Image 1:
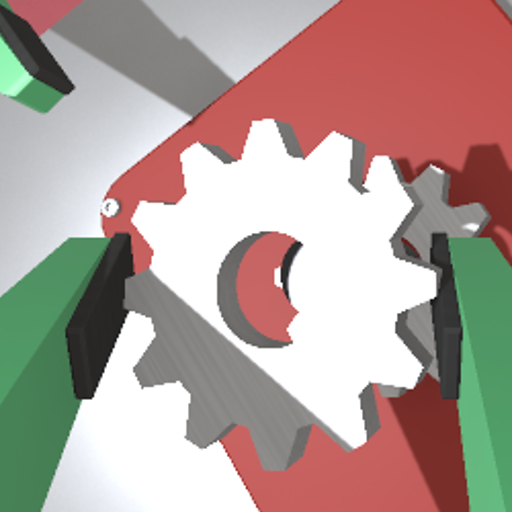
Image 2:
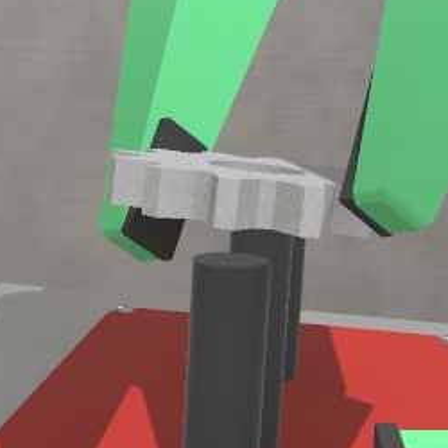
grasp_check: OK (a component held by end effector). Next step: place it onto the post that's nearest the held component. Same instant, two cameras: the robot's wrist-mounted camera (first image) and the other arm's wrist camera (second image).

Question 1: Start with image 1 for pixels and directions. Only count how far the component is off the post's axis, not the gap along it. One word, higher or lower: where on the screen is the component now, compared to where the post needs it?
lower
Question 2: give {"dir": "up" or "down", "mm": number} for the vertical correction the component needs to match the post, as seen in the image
{"dir": "up", "mm": 1.5}
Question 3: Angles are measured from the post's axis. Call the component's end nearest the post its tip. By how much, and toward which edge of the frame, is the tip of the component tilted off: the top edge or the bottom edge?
4° toward the top edge
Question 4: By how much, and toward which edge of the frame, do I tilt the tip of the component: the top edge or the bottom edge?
4° toward the bottom edge
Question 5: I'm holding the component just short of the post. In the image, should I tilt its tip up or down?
Down
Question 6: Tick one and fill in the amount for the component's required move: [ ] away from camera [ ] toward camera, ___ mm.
Toward camera, 2.2 mm
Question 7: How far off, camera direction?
2.2 mm too far from the camera.
